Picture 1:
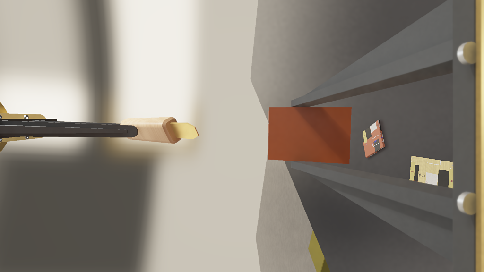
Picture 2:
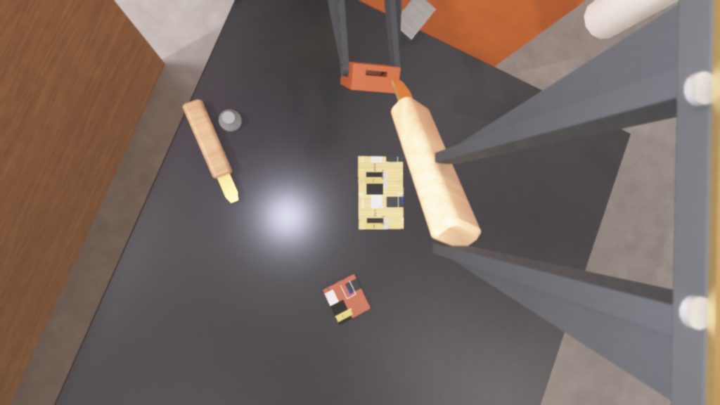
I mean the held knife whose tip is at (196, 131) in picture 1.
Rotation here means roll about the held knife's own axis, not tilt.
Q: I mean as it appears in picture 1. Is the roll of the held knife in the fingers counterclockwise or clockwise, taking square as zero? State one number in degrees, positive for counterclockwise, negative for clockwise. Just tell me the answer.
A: 27
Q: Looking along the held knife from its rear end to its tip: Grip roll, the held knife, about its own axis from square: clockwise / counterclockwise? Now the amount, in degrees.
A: Clockwise, 27 deg
